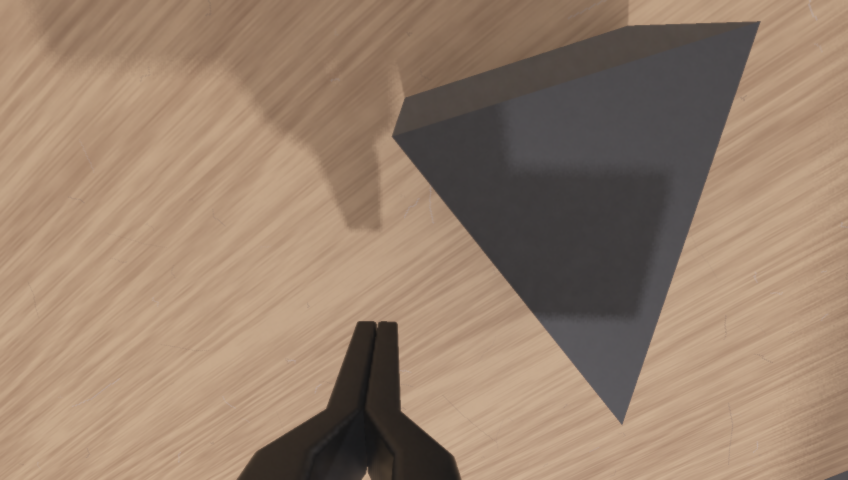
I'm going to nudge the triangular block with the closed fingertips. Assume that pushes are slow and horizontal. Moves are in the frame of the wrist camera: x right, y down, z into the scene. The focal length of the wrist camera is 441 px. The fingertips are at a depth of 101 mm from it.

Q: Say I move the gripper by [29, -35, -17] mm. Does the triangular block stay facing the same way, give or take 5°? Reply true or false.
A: false

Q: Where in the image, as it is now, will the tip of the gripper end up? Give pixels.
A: [520, 193]

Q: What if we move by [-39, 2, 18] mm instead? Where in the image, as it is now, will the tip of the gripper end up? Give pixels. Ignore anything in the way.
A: [241, 344]

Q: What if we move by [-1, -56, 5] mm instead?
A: [374, 115]
